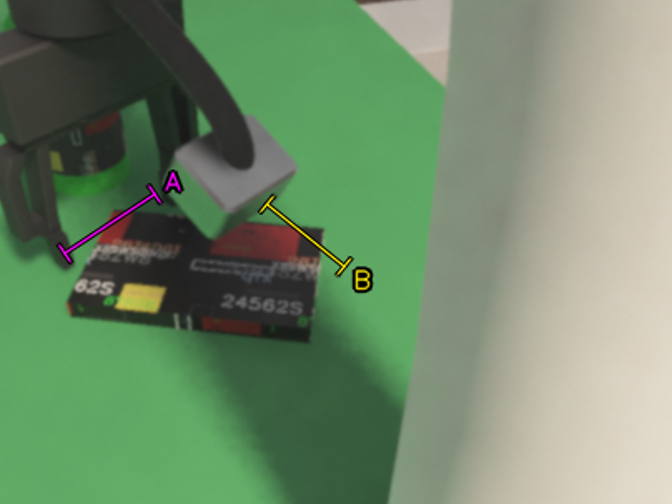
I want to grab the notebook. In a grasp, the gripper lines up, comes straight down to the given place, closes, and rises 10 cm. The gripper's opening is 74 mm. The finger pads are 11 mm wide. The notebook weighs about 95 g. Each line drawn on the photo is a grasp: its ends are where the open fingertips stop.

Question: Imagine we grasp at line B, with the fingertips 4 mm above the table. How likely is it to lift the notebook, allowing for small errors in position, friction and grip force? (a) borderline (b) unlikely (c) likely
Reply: b
